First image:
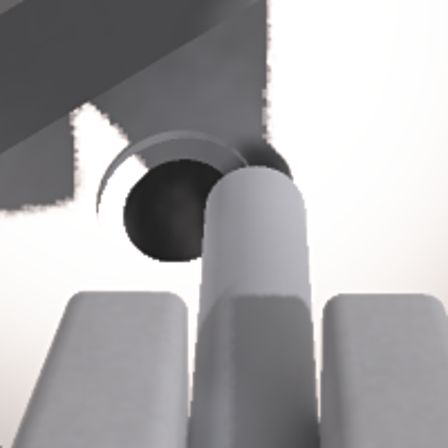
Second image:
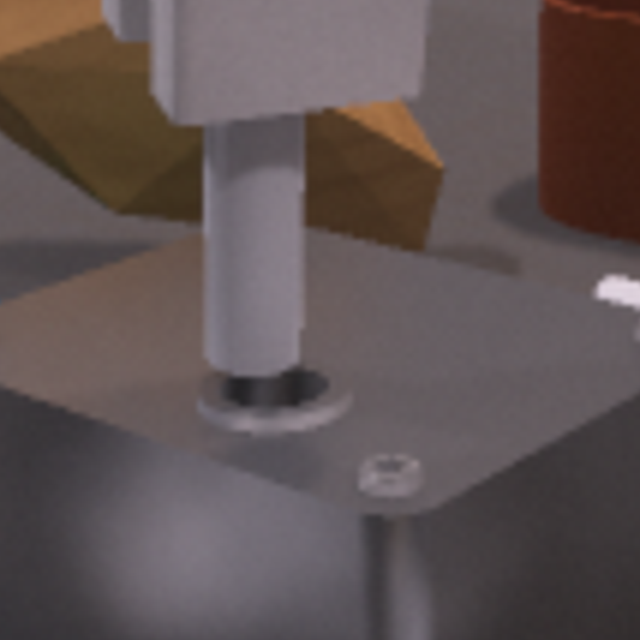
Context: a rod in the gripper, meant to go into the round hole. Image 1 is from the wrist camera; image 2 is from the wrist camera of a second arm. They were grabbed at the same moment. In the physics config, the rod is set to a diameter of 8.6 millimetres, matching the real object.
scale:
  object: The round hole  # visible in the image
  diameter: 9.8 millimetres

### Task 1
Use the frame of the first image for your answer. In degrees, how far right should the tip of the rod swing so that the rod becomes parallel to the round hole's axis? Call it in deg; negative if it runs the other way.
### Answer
-10.7
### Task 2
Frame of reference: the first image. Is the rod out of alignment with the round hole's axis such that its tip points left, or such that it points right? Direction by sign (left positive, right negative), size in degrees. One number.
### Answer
-10.7
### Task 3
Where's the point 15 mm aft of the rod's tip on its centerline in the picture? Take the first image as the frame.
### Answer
[255, 309]
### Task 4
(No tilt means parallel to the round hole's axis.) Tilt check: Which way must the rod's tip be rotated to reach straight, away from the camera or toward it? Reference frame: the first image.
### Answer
The tip must be rotated 4.2° toward the camera.
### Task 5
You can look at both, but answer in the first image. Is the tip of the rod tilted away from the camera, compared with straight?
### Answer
Yes
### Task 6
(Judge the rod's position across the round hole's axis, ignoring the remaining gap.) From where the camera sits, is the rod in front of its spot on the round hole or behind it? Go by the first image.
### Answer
behind
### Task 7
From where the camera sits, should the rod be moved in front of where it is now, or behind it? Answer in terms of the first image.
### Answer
in front
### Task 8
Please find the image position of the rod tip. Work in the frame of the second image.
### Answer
[252, 352]
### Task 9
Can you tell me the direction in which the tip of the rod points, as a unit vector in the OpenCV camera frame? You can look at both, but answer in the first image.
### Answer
[0.01, -0.27, 0.96]
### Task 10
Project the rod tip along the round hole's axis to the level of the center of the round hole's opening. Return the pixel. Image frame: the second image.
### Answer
[253, 362]
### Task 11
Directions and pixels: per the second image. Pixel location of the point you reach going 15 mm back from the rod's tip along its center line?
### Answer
[253, 206]
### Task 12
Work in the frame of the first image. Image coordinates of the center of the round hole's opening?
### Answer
[179, 211]
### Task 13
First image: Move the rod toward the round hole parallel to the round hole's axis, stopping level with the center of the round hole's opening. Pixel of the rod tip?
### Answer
[253, 206]
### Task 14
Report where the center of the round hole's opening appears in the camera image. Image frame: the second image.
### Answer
[273, 386]
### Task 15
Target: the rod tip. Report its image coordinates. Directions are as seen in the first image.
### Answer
[255, 212]
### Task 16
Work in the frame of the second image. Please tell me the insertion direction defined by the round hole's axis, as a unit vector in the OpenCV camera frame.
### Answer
[0.02, 0.94, 0.35]
